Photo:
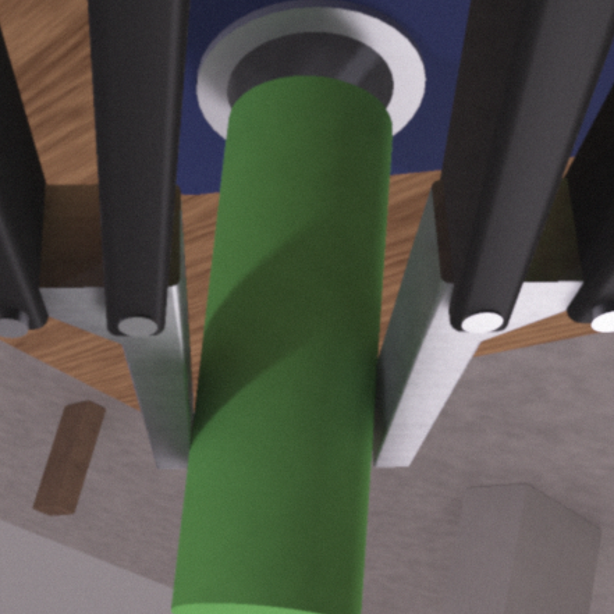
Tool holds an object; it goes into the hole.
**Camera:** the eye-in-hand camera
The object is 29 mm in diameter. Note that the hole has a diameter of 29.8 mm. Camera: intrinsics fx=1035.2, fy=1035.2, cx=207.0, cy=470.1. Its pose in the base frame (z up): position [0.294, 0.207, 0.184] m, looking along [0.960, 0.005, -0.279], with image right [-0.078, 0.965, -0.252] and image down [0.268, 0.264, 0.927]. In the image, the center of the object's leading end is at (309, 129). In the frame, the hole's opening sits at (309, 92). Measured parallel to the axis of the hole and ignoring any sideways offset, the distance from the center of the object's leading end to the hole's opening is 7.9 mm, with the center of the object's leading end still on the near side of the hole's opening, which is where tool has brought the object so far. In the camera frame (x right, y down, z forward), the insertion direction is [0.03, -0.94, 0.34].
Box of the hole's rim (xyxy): [227, 31, 393, 145]
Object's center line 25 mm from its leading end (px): (298, 256)
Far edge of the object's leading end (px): (310, 175)
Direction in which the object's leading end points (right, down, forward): [0.11, -0.95, 0.28]
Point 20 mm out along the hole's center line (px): (309, 187)
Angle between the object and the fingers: 95 deg
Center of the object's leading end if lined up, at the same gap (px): (309, 129)
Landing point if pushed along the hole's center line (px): (309, 92)

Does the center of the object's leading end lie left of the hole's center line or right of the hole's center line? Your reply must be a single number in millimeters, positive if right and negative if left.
0

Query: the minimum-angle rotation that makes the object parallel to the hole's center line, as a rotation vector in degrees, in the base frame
[-4, -4, 1]

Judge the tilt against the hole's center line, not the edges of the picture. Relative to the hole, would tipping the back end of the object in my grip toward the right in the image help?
Yes

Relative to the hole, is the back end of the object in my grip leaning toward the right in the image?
No

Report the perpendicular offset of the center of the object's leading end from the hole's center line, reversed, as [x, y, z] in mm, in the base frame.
[0.1, 0.0, 0.0]

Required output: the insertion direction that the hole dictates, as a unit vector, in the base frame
[0.07, -0.22, -0.97]

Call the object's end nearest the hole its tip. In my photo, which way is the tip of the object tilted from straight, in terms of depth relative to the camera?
Toward the camera
